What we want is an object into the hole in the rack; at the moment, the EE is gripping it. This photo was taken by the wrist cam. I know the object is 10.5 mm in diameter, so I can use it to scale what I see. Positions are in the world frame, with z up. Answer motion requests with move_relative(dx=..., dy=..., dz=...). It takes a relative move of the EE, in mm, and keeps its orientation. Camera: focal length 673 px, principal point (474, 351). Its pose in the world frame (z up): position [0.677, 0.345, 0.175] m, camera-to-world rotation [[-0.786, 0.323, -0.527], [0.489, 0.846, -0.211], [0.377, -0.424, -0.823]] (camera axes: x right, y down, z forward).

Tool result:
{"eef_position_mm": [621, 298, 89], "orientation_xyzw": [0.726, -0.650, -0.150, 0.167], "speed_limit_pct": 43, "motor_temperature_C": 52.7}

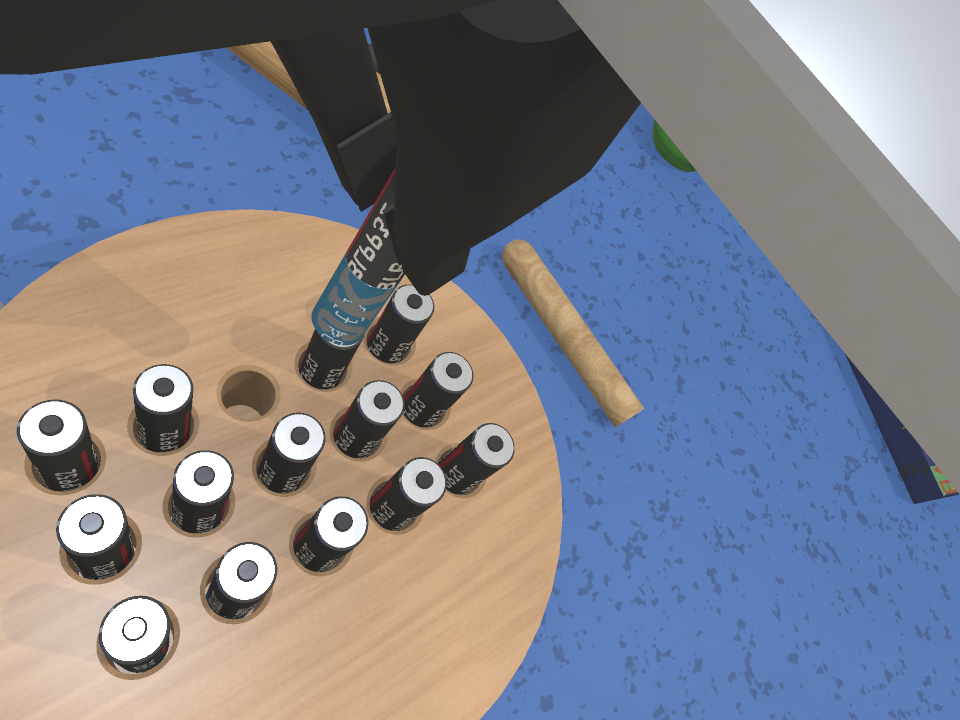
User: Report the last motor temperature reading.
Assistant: 52.7 C
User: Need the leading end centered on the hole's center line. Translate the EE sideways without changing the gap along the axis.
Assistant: move_relative(dx=11, dy=-6, dz=0)
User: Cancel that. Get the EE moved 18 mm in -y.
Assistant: move_relative(dx=0, dy=-18, dz=0)
